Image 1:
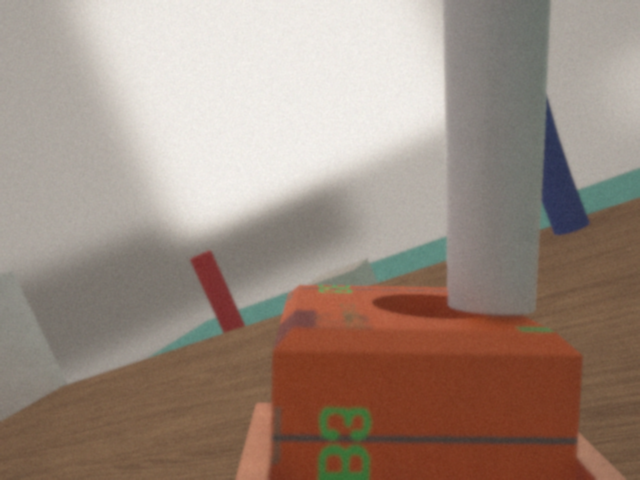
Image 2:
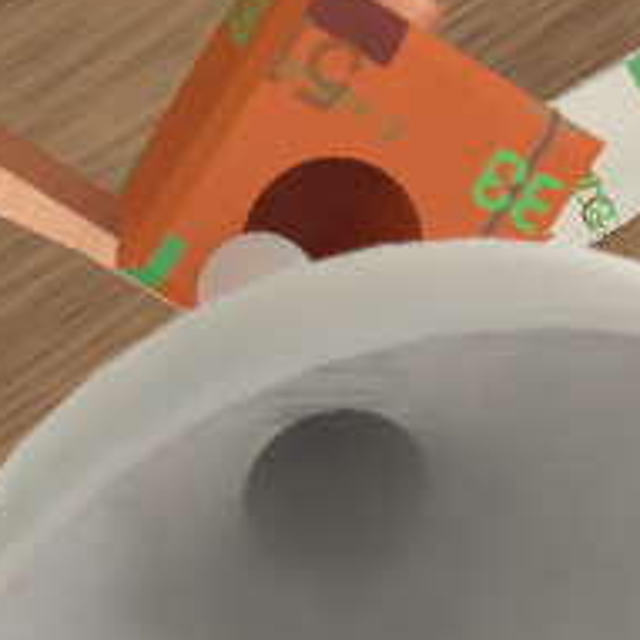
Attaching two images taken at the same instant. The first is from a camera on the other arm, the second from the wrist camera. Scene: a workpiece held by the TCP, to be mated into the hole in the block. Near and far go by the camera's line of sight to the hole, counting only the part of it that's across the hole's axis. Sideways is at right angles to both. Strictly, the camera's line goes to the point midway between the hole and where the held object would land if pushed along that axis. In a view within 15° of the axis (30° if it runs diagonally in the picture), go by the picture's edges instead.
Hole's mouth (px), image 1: (430, 304)
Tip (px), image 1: (490, 306)
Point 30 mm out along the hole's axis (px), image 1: (438, 103)
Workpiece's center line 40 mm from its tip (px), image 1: (494, 21)
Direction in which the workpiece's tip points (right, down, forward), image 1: [0.00, 1.00, 0.03]
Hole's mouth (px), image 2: (332, 245)
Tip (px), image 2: (257, 290)
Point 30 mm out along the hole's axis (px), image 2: (379, 342)
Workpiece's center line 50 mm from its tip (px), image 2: (341, 504)
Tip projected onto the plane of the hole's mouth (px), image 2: (256, 288)
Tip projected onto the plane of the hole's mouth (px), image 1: (490, 311)
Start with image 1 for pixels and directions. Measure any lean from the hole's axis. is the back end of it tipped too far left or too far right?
left
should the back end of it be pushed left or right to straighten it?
right
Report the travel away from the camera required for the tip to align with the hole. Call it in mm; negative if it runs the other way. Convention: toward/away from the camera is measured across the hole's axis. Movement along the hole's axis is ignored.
1.5
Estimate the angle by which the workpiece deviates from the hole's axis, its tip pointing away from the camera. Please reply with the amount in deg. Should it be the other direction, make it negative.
-1
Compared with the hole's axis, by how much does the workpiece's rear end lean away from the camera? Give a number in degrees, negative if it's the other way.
1
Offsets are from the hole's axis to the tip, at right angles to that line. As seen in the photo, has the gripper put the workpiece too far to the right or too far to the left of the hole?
It has put it too far to the right.
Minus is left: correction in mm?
-8.4 mm
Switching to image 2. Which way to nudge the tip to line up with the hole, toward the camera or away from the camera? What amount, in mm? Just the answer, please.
Toward, 1.5 mm
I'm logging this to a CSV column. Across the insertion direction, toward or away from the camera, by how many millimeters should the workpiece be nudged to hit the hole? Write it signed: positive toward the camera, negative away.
1.5
